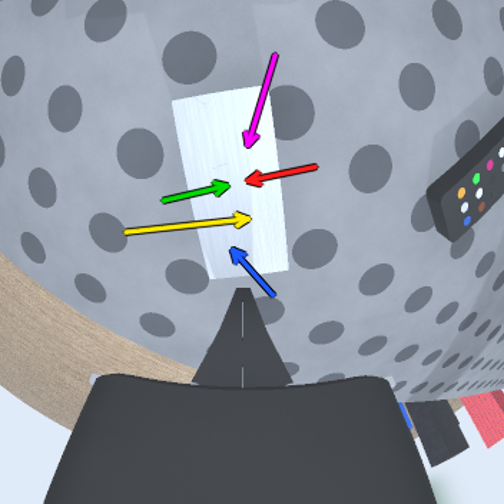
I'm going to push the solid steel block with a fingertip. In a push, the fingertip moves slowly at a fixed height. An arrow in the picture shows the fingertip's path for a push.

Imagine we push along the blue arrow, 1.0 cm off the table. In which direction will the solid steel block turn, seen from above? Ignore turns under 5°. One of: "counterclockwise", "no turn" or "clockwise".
clockwise
